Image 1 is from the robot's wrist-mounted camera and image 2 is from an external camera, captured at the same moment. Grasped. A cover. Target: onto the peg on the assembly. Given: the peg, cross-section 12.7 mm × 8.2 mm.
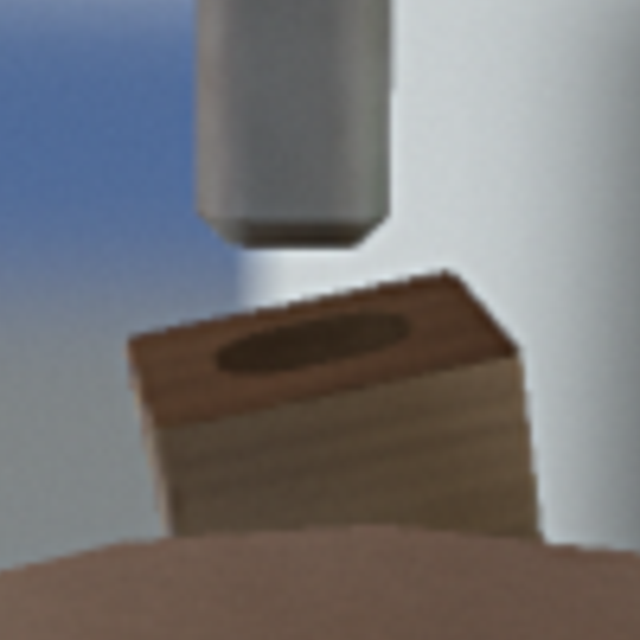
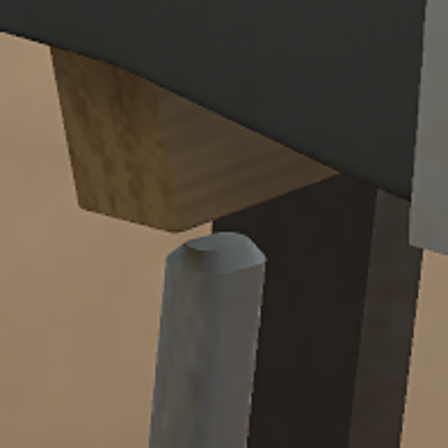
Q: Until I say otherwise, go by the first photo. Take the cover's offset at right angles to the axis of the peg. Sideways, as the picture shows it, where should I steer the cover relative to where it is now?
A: Further left
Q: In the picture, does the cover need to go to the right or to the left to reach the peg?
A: It needs to go to the left.
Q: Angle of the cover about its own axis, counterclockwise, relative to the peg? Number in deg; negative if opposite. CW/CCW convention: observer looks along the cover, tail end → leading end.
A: -11
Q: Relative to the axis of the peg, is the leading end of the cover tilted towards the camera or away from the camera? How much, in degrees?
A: Towards, 11 deg
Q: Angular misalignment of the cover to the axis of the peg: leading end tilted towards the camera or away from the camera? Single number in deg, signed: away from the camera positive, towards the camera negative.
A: -11
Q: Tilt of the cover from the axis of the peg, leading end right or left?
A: Left
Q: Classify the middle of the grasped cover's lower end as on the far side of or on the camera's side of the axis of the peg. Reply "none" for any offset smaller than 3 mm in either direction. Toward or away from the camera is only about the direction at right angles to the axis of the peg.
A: none
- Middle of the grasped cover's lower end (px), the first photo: (312, 342)
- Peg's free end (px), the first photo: (292, 245)
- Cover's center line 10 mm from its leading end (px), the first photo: (335, 480)
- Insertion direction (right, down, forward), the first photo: [0.01, -0.95, -0.32]
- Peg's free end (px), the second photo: (217, 241)
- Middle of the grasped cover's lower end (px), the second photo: (211, 189)
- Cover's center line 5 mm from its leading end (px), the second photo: (204, 147)
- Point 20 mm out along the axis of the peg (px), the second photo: (234, 71)
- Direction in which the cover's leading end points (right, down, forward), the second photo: [0.21, 0.95, 0.24]
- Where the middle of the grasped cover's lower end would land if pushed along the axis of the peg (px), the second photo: (206, 242)
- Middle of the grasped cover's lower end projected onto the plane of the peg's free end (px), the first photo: (314, 245)
